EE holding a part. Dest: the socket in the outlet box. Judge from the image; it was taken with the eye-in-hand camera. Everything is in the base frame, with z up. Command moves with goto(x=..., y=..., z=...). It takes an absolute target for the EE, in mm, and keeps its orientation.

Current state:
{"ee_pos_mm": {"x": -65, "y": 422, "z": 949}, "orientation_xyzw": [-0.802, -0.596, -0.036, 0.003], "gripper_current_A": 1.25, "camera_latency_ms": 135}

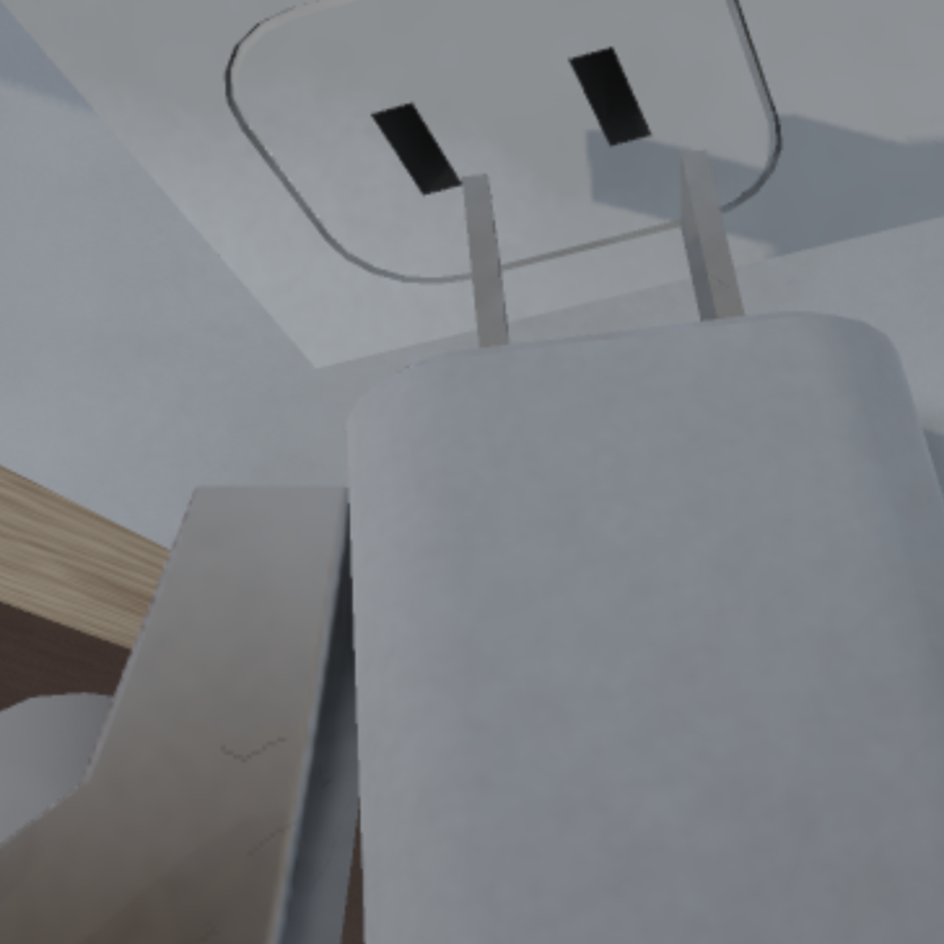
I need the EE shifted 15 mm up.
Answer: goto(x=-65, y=422, z=964)

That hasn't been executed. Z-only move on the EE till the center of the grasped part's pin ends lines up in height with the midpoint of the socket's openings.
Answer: goto(x=-65, y=422, z=943)
